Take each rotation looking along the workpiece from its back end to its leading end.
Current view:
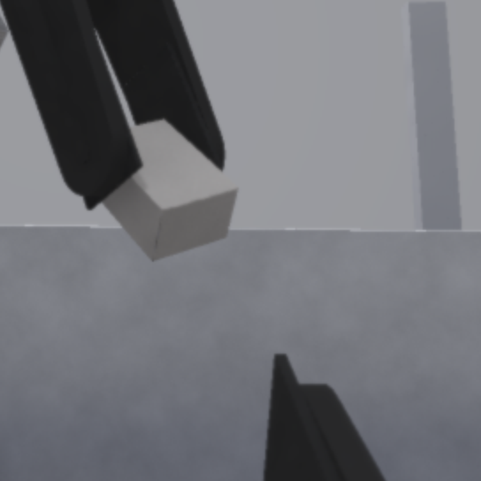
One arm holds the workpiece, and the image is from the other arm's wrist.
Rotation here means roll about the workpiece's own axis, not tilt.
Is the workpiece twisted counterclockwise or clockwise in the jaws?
Clockwise
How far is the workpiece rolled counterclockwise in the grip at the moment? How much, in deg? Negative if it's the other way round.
-16
